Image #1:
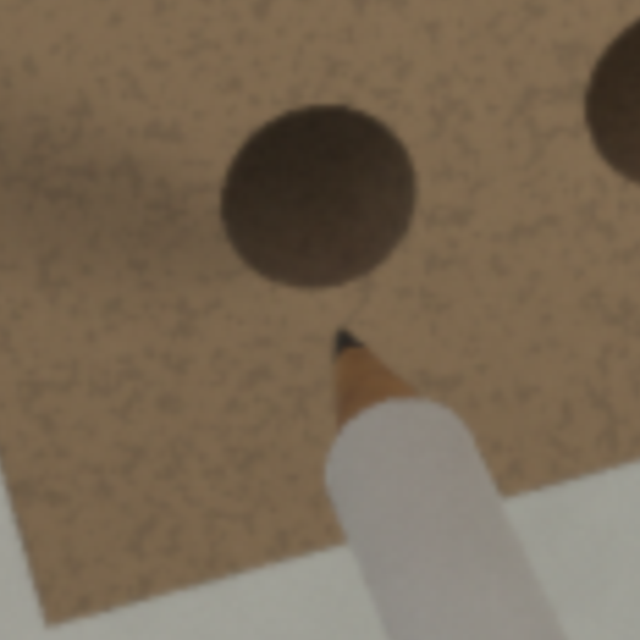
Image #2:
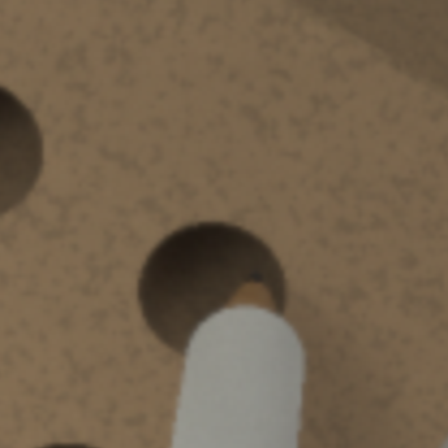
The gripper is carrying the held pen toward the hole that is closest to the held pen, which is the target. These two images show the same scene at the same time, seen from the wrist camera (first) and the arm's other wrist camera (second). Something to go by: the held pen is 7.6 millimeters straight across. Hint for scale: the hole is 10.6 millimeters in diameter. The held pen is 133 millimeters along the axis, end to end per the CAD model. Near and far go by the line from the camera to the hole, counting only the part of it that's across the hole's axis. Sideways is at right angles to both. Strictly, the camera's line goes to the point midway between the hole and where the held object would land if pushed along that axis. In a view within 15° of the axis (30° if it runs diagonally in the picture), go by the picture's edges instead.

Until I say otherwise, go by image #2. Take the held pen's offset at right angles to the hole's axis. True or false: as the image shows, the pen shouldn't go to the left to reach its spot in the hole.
False
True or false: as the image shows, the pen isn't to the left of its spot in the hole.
True
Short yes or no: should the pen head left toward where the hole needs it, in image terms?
Yes
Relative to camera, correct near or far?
Far
